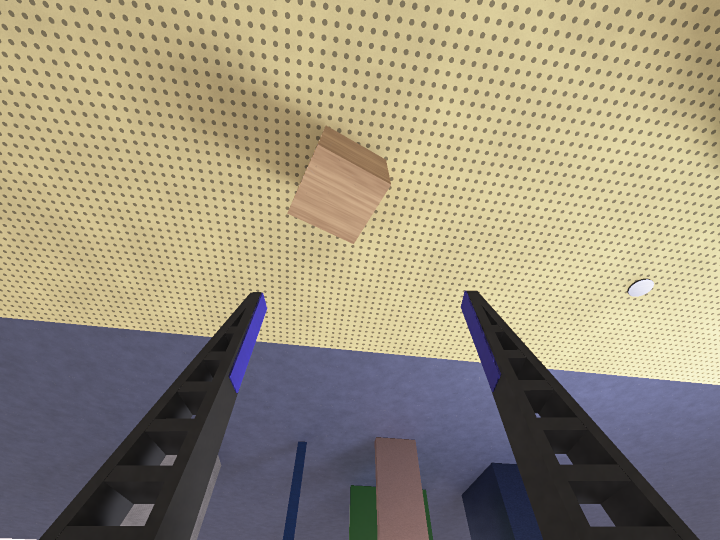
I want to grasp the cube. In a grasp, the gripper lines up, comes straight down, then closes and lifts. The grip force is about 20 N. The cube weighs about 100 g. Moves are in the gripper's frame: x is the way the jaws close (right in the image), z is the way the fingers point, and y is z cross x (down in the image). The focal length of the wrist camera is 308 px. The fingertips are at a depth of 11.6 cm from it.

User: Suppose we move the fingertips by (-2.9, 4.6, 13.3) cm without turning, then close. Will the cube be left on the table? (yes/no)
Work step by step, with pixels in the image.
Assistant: Open fingertips: (281, 231) and (372, 230)
Their height above the table: 4.2 cm
Way in: clear.
The fingers overlap it by 1.4 cm from their tips.
They only catch its edge, so the first finger pushes it aside.
Answer: yes

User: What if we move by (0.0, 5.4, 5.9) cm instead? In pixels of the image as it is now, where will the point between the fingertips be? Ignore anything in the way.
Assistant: (363, 300)

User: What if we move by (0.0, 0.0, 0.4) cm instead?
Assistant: (363, 292)

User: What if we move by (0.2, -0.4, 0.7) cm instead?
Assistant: (368, 279)

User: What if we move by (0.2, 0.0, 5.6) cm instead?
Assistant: (367, 227)

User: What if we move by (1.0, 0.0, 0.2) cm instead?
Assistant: (390, 295)

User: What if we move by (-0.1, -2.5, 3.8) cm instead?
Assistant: (359, 195)

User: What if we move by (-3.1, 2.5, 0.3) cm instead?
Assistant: (292, 338)
